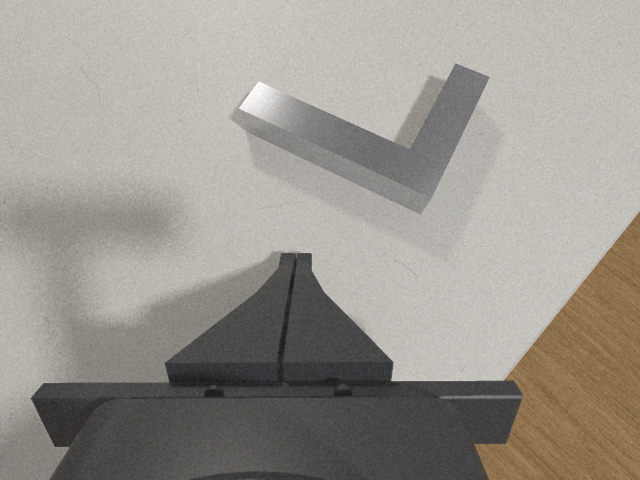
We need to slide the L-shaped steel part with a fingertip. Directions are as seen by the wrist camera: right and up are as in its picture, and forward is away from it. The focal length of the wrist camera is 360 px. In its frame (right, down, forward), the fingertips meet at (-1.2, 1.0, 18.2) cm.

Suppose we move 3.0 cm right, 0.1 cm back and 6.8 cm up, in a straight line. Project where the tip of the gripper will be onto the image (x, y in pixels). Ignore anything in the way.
(355, 124)

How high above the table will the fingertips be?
3.3 cm

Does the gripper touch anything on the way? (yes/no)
no
